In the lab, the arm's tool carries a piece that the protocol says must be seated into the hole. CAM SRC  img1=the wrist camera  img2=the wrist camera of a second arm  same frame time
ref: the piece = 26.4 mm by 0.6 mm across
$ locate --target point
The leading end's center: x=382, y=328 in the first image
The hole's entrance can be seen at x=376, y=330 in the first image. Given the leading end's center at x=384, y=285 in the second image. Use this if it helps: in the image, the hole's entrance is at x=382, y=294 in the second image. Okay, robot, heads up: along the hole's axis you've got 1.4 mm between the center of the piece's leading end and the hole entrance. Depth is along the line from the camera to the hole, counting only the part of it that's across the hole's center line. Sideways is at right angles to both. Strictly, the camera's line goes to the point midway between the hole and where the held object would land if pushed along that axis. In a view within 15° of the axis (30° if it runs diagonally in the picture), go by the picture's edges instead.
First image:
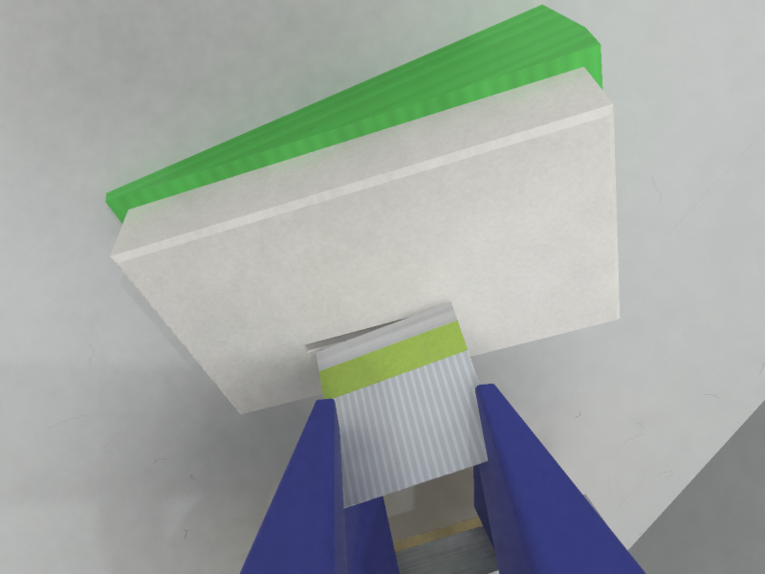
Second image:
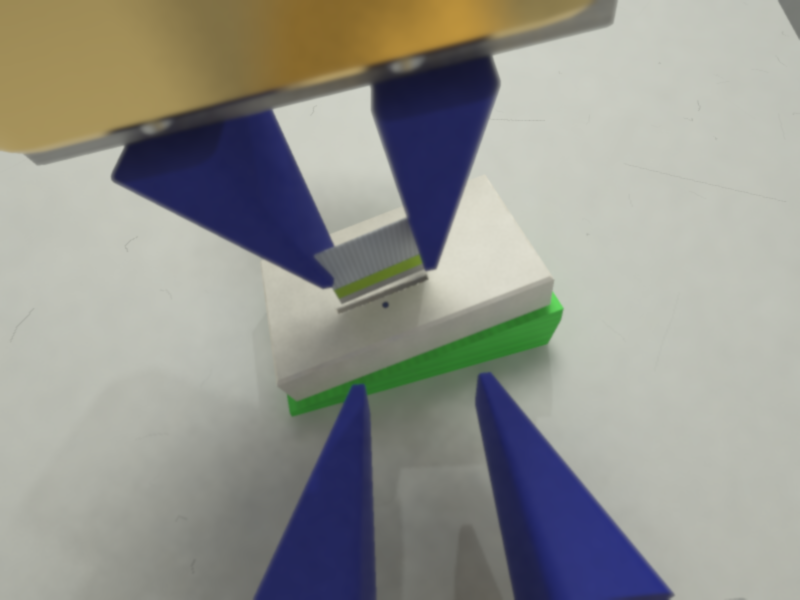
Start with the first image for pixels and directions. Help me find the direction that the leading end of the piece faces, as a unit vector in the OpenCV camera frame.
[-0.21, -0.79, 0.57]
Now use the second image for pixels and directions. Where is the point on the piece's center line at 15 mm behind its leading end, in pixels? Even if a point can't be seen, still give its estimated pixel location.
x=377, y=261
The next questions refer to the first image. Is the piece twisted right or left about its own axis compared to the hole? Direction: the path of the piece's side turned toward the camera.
left
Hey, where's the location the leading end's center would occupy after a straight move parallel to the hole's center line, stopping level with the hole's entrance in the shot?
x=382, y=322
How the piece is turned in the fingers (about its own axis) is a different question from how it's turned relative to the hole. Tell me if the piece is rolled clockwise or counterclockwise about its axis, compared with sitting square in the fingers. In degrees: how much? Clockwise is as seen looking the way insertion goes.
18° counterclockwise
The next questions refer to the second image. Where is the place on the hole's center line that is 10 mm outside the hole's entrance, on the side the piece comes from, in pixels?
x=372, y=274
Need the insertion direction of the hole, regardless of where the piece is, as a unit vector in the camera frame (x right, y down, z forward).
[0.21, 0.51, 0.83]
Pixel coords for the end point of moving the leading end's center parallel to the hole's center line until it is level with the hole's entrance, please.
x=385, y=288
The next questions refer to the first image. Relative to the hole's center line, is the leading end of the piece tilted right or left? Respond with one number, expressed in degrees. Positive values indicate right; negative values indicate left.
-7
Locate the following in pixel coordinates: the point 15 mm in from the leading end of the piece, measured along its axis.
x=401, y=403
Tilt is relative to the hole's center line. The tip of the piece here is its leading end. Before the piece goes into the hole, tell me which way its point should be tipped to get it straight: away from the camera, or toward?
Away
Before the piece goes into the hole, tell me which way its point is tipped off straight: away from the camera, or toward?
Toward
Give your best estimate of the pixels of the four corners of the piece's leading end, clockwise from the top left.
x=318, y=351, x=448, y=302, x=449, y=304, x=319, y=352
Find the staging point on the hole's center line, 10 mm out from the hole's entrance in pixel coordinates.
x=380, y=373
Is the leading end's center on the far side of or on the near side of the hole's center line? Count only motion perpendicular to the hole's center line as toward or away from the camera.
near side
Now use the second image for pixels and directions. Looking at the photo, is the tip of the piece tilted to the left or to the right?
To the left.
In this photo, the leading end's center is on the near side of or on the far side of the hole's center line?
far side
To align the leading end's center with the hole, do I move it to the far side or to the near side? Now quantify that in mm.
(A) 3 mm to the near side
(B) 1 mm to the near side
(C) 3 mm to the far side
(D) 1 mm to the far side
B
